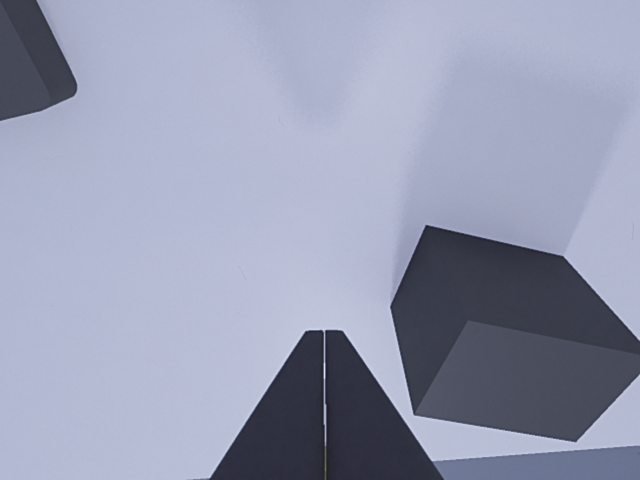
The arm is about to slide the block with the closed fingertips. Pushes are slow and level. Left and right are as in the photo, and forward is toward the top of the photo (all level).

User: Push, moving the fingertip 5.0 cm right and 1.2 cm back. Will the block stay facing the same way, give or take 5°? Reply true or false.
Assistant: true
